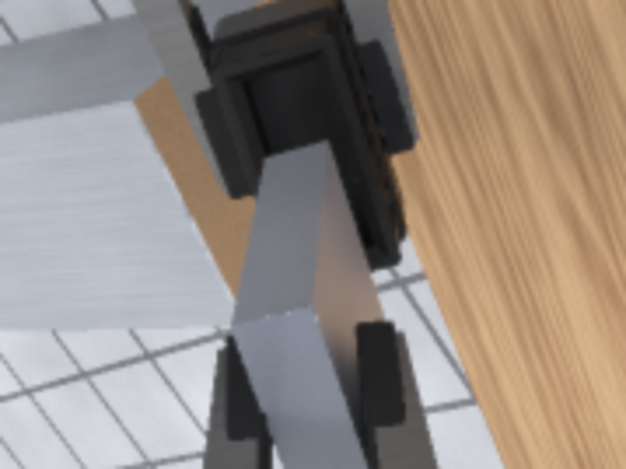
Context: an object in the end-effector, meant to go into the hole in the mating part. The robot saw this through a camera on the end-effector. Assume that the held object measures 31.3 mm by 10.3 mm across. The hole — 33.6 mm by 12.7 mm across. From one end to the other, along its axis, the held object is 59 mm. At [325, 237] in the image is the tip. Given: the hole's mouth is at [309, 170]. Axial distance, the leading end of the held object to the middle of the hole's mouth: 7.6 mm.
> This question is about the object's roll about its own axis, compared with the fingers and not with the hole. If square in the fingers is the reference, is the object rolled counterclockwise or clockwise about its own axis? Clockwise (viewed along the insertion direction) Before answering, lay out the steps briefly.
Across its tip, its midline runs from [295, 245] to [356, 229]
Square in the fingers, that would run from [293, 239] to [357, 235]
So it's rolled about 12° counterclockwise
=> Counterclockwise

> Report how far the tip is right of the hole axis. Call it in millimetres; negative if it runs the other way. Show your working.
Tip at [325, 237], hole at [309, 170]
Gap along the axis ≈ 7.6 mm
Pushed straight in, it lands at [325, 219]
Its miss has a component of 17.5 px right
Scale that way ≈ 6.1 px/mm
Offset = 17.5 / 6.1 = 2.9 mm
=> 2.9

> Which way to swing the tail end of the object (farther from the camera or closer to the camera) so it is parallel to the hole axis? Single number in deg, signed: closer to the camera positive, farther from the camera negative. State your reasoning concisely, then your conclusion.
Tip at [325, 237]
50 mm back along its center line: [313, 390]
If it were straight, that would be at [325, 387]
The difference has a component of 3.5 px farther from the camera
At about 6.85 px/mm, that's 3.5 / 6.85 = 0.5 mm
Its tail end leans asin(0.5 / 50) = 1° that way, so its tip points closer to the camera
=> 1

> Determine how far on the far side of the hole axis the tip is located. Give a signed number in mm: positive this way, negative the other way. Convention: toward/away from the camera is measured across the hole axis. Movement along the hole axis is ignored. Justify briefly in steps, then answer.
Tip at [325, 237], hole at [309, 170]
Gap along the axis ≈ 7.6 mm
Pushed straight in, it lands at [325, 219]
Its miss has a component of 49.4 px farther from the camera
Scale that way ≈ 5.7 px/mm
Offset = 49.4 / 5.7 = 8.7 mm
=> 8.7

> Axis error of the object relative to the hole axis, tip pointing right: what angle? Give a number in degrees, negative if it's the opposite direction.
2
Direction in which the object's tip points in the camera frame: [0.03, -0.40, 0.92]
